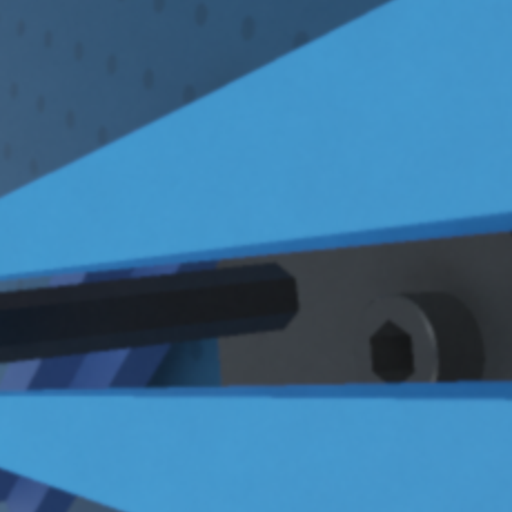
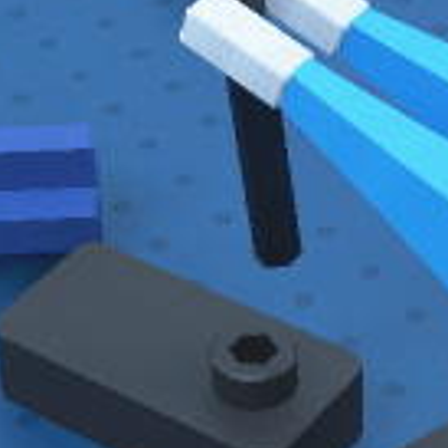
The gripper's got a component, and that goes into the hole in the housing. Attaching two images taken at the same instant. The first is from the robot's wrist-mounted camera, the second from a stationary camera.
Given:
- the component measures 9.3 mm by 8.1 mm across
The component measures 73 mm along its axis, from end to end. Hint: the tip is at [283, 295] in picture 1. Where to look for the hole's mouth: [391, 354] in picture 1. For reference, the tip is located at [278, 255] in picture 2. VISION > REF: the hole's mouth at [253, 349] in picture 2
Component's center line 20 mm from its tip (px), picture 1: [148, 310]
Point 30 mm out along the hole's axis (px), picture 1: [203, 367]
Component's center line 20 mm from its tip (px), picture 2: [265, 172]
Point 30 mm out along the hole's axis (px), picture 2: [247, 226]
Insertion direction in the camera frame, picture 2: [0.07, 0.85, 0.52]
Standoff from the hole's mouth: 17.0 mm
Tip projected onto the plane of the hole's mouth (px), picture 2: [281, 324]
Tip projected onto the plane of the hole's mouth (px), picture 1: [388, 290]
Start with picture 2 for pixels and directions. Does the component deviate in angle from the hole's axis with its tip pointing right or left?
Right
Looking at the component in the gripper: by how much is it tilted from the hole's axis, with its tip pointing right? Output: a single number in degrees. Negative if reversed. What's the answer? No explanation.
5
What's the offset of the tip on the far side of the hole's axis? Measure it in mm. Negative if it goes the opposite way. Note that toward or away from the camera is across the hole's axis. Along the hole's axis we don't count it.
7.0
